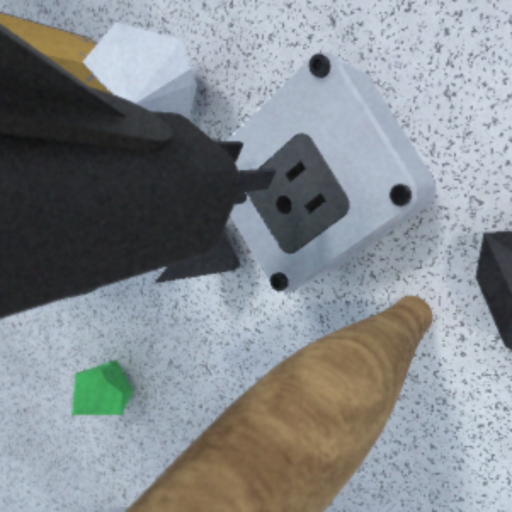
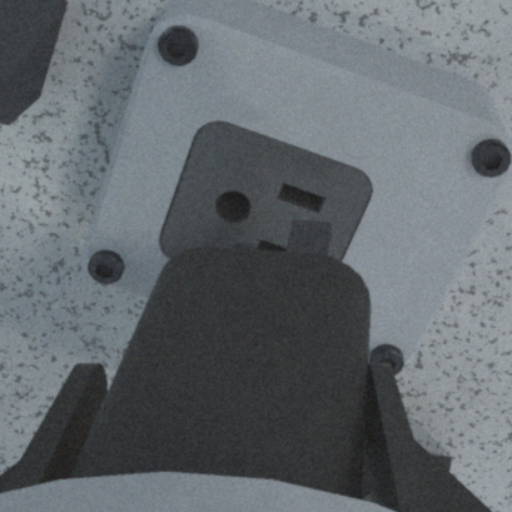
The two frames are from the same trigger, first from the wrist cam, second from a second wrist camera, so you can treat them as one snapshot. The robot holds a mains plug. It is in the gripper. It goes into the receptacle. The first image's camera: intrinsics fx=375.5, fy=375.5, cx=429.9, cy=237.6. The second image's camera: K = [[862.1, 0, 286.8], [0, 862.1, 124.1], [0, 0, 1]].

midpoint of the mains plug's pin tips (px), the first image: (248,179)
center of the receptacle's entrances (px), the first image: (295,195)
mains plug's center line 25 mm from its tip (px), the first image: (165,189)
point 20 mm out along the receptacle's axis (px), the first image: (250,200)
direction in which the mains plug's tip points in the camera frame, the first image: [0.32, -0.23, 0.92]
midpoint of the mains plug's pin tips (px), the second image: (280,255)
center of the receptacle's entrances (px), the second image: (263,217)
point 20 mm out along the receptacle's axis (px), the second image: (253,277)
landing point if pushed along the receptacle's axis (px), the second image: (287,198)
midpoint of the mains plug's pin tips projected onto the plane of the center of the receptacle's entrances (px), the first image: (292,177)
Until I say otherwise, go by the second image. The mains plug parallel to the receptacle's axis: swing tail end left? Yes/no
no
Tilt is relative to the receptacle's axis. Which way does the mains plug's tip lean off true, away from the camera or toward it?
Toward
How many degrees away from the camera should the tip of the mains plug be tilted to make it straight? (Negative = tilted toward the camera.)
2°
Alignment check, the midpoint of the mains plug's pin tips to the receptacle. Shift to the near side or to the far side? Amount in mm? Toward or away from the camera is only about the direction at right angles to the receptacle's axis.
far side, 4.6 mm
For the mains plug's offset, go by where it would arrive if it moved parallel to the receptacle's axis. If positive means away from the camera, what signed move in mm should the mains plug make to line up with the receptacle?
+4.6 mm
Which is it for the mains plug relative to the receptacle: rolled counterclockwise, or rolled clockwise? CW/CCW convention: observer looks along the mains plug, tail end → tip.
counterclockwise
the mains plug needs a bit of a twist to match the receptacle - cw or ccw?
cw
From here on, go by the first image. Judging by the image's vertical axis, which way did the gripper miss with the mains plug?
Up
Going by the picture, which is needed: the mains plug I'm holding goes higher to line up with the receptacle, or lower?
lower
